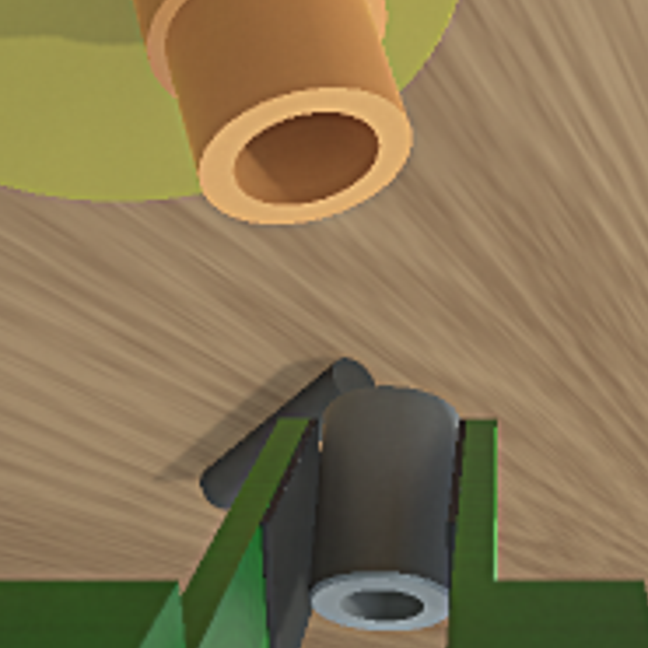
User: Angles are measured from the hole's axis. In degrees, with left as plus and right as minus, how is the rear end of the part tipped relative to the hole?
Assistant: +17°
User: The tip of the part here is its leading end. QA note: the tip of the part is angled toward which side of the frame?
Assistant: Right
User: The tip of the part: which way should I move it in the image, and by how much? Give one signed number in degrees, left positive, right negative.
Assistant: 17°
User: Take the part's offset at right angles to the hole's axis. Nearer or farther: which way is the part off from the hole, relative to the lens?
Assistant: Farther
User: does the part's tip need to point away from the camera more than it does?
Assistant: no
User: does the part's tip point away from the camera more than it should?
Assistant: yes
